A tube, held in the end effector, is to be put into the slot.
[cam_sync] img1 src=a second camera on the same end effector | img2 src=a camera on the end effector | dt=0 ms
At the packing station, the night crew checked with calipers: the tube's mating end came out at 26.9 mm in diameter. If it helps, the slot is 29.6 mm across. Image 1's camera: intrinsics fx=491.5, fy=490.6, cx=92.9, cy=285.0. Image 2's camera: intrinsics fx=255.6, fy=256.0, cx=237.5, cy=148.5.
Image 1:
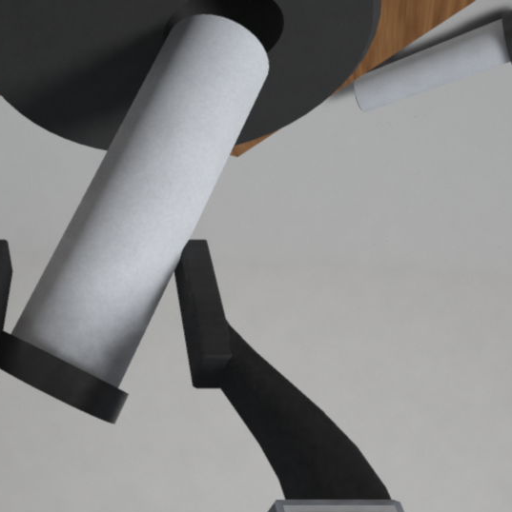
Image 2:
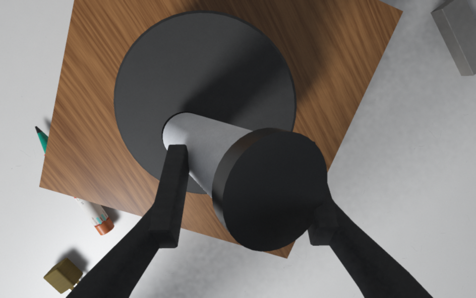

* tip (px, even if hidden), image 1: (218,55)
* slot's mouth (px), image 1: (221,34)
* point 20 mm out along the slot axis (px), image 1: (221,105)
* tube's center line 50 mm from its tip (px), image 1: (133,223)
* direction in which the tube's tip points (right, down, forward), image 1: [0.44, -0.88, 0.17]
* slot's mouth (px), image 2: (186,136)
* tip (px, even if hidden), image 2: (186,136)
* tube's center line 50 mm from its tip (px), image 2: (218,155)
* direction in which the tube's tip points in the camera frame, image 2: [-0.44, -0.20, 0.88]
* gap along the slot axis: 4.9 mm
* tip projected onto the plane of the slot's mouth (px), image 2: (187,134)
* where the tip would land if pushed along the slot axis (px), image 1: (217,38)

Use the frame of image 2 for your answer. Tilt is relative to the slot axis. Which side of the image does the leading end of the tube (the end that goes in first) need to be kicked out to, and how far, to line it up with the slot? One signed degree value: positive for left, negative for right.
-23°

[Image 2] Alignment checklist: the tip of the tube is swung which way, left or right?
left

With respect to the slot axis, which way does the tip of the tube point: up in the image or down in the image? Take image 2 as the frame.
down

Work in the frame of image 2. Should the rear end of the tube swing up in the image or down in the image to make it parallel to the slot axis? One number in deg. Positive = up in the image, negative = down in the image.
-2

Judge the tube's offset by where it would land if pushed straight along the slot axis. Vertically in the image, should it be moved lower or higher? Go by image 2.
Lower

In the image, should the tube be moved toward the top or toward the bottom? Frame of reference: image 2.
Bottom
